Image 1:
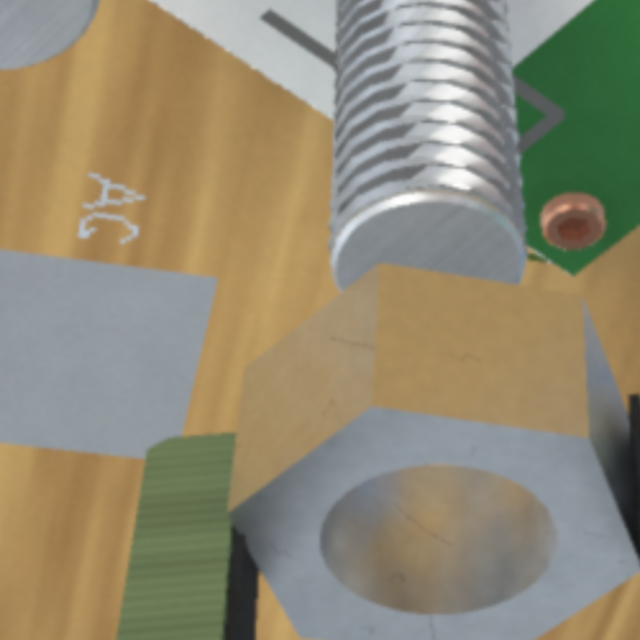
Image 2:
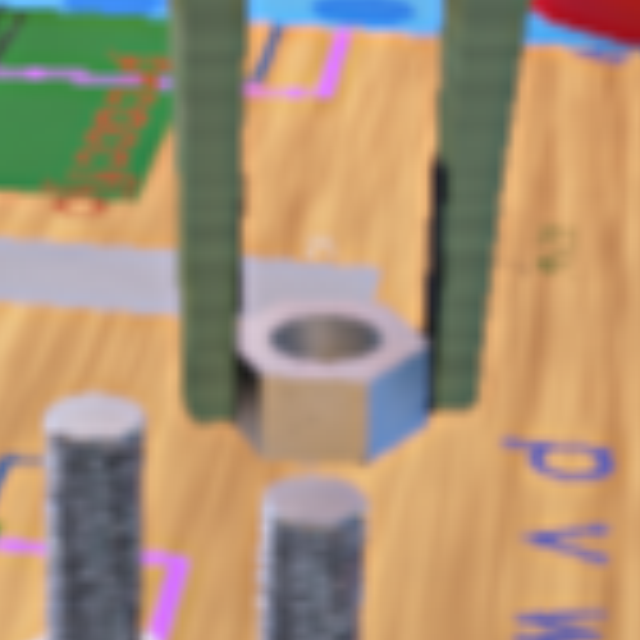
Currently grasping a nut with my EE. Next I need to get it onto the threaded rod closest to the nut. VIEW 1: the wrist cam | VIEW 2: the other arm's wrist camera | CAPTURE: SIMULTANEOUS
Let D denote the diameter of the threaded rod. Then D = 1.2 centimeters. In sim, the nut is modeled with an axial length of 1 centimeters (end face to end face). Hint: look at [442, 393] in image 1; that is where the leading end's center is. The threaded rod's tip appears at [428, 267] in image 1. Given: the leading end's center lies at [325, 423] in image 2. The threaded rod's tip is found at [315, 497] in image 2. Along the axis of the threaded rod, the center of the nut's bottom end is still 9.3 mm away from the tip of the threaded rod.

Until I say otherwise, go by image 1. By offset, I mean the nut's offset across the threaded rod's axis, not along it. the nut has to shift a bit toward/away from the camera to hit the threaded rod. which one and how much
toward, 0.6 mm
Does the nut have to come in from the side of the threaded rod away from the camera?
Yes
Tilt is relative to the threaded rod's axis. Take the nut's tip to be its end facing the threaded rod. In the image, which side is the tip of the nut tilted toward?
Right
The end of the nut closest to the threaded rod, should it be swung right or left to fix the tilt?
It should be swung left.
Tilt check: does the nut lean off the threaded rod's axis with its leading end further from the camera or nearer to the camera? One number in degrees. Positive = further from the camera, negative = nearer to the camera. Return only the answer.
0
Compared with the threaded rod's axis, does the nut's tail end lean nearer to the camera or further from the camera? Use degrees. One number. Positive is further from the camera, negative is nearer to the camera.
0
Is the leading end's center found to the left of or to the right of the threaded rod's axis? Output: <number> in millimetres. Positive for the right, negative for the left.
0.6
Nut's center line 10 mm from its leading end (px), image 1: [438, 539]
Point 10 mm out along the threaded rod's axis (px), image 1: [431, 396]
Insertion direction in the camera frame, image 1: [-0.09, -0.60, 0.79]
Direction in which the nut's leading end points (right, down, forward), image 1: [-0.05, -0.61, 0.79]
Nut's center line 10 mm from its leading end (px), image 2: [325, 340]
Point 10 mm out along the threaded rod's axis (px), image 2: [319, 415]
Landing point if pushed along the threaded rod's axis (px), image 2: [321, 500]
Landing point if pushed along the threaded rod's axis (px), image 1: [438, 274]
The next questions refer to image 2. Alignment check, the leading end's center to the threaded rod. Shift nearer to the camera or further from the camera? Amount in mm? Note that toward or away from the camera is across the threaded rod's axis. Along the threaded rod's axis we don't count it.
0.5 mm further
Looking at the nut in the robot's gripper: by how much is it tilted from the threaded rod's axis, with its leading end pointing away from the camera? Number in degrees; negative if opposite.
1
